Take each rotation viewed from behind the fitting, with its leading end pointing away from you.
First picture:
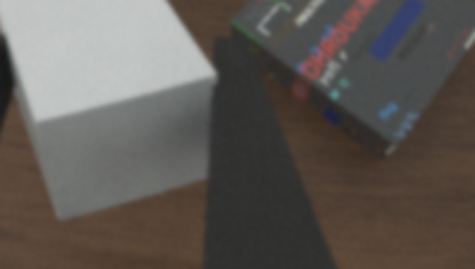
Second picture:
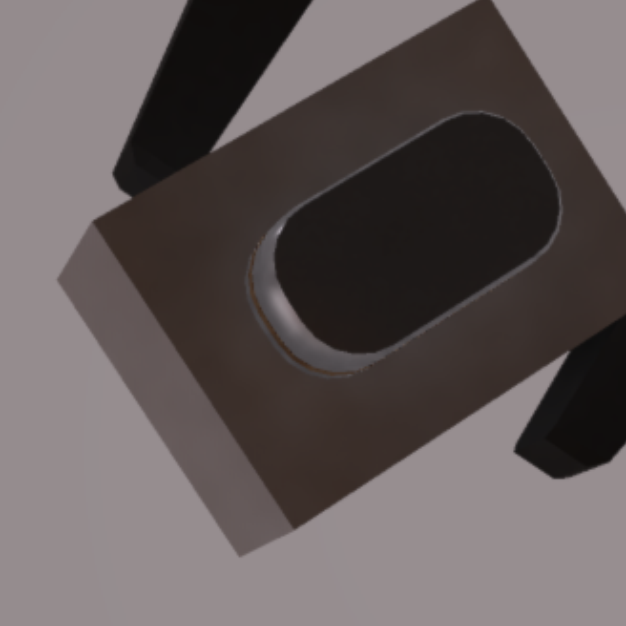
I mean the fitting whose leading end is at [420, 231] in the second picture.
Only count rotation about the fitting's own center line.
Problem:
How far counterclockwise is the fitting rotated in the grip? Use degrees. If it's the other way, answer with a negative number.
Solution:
+24
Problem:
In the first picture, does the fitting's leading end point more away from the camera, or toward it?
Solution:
away
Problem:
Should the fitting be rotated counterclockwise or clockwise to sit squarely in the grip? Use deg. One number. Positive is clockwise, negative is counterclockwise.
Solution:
+24
